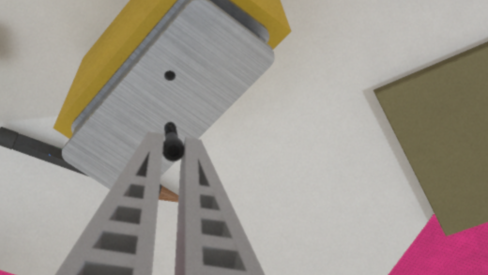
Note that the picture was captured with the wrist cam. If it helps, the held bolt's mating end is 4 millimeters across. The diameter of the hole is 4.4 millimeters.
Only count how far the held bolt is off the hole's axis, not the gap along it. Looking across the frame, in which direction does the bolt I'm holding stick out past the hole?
To the right.
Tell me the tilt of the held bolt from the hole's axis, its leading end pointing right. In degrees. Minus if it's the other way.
-3
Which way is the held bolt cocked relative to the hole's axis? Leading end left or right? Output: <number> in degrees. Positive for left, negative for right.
3
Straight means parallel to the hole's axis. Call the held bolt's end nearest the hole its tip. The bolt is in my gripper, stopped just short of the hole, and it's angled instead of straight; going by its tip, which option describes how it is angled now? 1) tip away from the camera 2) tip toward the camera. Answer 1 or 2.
1
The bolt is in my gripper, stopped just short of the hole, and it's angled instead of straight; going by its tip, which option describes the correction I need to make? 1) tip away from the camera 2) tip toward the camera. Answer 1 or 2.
2
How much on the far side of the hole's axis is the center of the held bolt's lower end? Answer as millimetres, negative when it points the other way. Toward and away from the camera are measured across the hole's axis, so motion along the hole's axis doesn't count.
1
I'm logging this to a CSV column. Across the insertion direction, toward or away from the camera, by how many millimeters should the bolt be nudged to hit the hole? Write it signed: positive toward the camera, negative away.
1
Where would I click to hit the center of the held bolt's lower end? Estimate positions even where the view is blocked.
[170, 127]
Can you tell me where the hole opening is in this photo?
[169, 75]
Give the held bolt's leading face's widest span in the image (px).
12 px
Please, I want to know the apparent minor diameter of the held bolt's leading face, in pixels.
12 px
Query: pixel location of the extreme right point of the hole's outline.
[175, 76]
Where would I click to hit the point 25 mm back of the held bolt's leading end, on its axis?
[172, 147]
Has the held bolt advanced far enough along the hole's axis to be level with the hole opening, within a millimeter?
No
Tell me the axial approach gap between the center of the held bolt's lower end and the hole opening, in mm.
31 mm
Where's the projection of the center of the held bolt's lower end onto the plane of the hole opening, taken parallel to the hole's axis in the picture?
[174, 79]
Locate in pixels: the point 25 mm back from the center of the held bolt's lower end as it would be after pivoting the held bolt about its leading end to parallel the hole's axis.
[165, 179]
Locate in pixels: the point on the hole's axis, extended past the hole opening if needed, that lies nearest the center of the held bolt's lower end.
[164, 123]
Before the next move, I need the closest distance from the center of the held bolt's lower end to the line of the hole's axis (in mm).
2 mm
